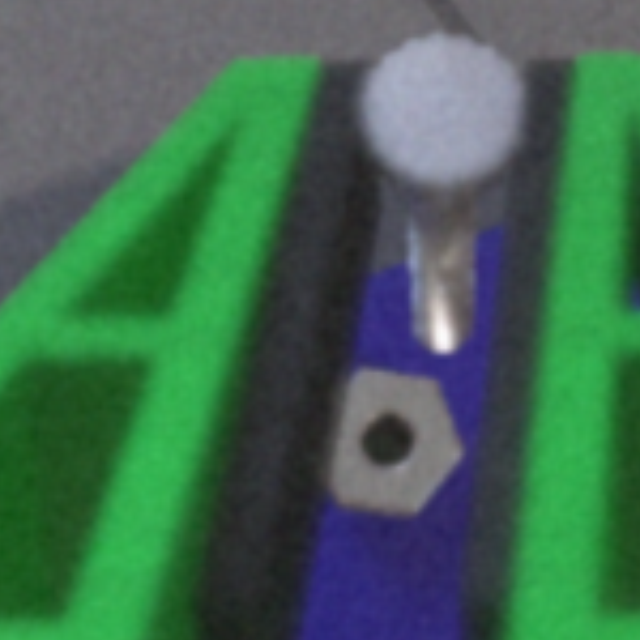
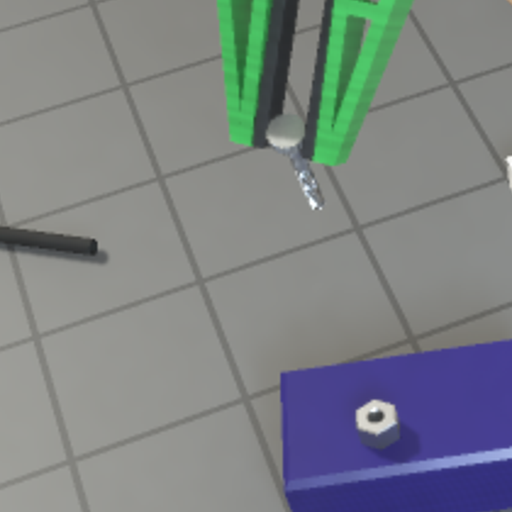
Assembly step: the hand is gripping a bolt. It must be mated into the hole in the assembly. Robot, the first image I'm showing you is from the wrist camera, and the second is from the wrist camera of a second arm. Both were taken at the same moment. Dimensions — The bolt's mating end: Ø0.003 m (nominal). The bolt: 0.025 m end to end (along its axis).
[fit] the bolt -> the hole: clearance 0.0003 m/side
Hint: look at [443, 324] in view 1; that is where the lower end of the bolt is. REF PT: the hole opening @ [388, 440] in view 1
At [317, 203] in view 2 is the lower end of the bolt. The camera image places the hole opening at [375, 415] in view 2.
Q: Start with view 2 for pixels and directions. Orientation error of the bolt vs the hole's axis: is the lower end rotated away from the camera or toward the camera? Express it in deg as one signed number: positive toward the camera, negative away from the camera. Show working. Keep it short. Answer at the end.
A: Lower end at [317, 203]
20 mm back along its center line: [292, 146]
If it were straight, that would be at [295, 123]
The difference has a component of 18.9 px toward the camera
At about 3.66 px/mm, that's 18.9 / 3.66 = 5.2 mm
Its tail end leans asin(5.2 / 20) = 15° that way, so its lower end points away from the camera
Final answer: -15
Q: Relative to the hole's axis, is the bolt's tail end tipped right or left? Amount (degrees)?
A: 5° left
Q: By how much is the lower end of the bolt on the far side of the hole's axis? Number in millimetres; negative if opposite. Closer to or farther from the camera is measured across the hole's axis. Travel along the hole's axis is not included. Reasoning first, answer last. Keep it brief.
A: Lower end at [317, 203], hole at [375, 415]
Gap along the axis ≈ 66.7 mm
Pushed straight in, it lands at [376, 416]
Its miss has a component of 0.5 px toward the camera
Scale that way ≈ 3.37 px/mm
Offset = 0.5 / 3.37 = 0.1 mm
Final answer: -0.1
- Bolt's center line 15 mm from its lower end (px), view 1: [443, 201]
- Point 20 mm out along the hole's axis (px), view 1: [401, 413]
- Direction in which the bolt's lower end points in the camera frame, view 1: [-0.08, 0.51, 0.86]
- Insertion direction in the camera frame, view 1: [-0.15, 0.26, 0.95]
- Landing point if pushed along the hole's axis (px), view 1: [386, 438]
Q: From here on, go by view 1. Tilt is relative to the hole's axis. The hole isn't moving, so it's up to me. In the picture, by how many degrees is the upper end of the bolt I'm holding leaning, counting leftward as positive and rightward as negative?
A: 4°
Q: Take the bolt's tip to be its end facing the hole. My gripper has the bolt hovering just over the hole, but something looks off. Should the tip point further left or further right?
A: Further left.
